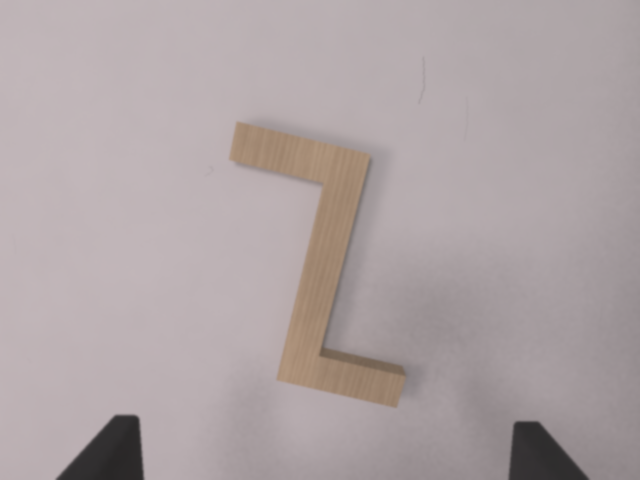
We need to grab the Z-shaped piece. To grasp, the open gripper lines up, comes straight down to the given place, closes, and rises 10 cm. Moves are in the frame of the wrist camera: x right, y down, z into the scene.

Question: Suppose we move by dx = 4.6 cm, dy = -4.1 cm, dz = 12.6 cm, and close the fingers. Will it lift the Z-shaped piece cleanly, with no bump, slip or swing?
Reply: No

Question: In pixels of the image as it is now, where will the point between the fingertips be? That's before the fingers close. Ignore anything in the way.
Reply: (407, 272)

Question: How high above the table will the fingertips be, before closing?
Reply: 0.2 cm

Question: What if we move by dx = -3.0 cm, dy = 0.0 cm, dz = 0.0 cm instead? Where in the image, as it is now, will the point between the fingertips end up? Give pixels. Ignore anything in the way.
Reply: (216, 453)

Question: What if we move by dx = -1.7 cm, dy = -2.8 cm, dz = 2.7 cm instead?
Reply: (271, 333)

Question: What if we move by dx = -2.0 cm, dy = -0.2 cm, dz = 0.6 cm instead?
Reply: (255, 436)

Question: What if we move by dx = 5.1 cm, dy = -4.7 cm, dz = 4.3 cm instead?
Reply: (462, 272)

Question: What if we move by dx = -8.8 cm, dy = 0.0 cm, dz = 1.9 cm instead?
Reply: (44, 425)

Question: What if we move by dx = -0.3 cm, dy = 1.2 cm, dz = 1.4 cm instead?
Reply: (314, 472)

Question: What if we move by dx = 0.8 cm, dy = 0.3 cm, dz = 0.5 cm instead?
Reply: (352, 454)

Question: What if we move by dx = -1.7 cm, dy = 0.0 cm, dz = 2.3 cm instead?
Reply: (271, 420)
